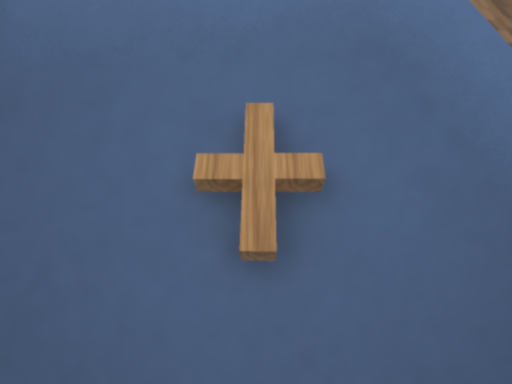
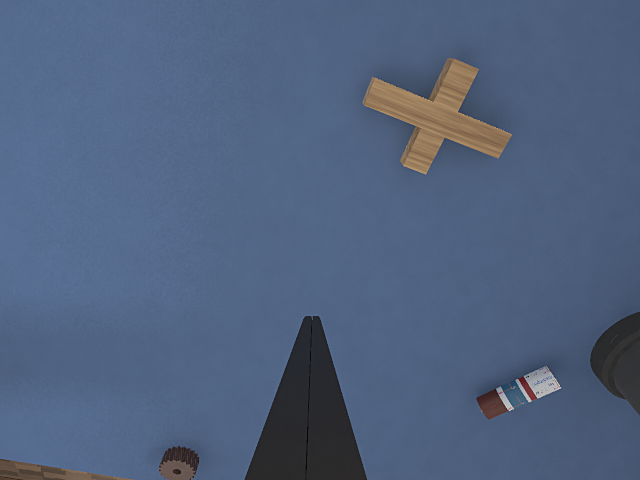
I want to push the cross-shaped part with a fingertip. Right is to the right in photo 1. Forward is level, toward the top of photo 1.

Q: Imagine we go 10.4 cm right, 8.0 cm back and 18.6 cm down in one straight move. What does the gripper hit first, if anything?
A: Nothing
